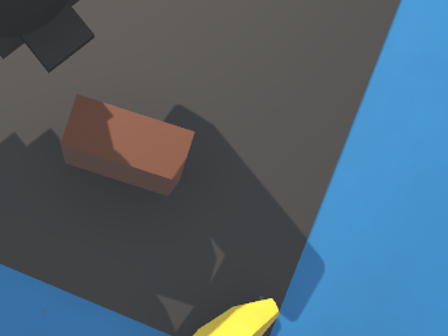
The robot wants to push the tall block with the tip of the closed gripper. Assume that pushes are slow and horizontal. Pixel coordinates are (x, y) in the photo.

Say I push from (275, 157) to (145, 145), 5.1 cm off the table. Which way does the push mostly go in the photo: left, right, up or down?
left

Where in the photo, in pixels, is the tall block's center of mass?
(125, 148)

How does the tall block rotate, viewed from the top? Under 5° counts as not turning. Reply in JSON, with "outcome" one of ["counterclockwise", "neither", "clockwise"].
{"outcome": "neither"}
